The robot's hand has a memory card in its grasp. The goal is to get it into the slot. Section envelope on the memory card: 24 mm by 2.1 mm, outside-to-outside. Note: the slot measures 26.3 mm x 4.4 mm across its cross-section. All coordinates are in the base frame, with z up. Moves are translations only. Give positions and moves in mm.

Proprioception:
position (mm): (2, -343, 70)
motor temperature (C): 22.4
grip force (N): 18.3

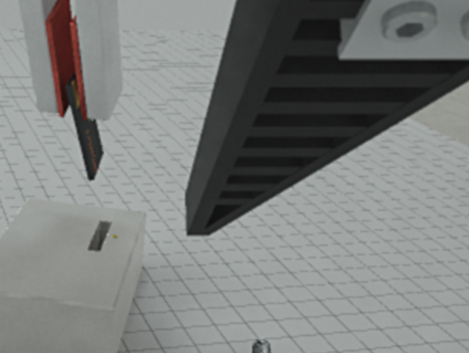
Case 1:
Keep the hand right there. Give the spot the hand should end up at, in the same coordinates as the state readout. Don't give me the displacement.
(2, -343, 70)
